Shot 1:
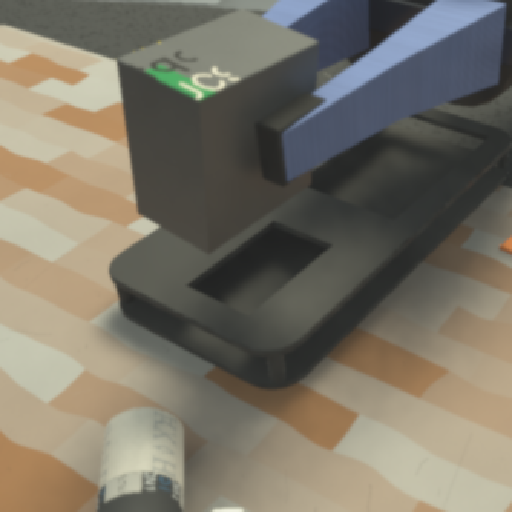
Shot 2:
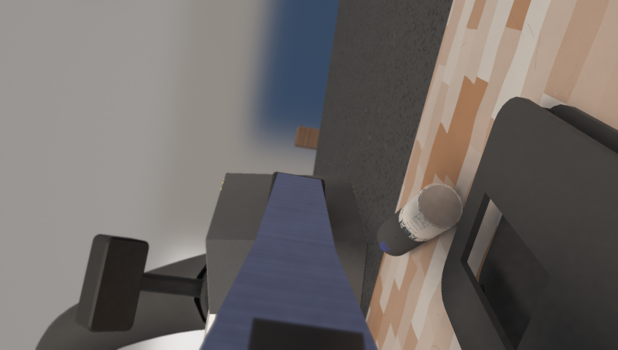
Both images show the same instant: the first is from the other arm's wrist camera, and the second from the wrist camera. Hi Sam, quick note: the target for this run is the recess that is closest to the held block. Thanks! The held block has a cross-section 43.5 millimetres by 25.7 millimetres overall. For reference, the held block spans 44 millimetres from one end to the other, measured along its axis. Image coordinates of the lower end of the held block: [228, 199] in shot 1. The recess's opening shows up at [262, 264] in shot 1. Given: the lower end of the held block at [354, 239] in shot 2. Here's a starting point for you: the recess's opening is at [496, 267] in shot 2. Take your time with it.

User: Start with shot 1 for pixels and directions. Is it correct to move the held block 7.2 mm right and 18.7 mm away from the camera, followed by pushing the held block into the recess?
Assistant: No. Swing the held block's tail end 6° left and 4° away from the camera, pivoting on its leading end. Then make that move, and guide it straight in.
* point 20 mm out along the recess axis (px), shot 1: [255, 215]
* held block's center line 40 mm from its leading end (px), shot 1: [223, 66]
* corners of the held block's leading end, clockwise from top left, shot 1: [137, 214], [244, 151], [310, 185], [208, 255]
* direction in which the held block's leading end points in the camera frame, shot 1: [-0.13, 0.70, 0.70]
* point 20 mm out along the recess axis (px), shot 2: [431, 257]
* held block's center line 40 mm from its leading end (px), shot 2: [231, 237]
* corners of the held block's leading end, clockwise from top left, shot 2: [350, 176], [368, 242], [360, 315], [345, 237]
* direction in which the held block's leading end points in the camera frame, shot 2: [1.00, 0.03, 0.06]
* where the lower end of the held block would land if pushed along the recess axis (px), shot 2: [468, 255]
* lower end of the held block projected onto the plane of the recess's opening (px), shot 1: [245, 302]

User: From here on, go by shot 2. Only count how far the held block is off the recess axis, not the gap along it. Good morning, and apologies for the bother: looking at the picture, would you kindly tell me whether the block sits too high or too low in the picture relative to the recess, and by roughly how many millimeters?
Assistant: Too high, by 2.2 mm

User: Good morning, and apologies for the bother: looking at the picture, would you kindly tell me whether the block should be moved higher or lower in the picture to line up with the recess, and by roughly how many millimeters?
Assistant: Lower, by 2.2 mm

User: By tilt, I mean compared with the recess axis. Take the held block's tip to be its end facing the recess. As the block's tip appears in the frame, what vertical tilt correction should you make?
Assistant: Tip tilted down

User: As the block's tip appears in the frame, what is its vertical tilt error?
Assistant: Tip tilted up
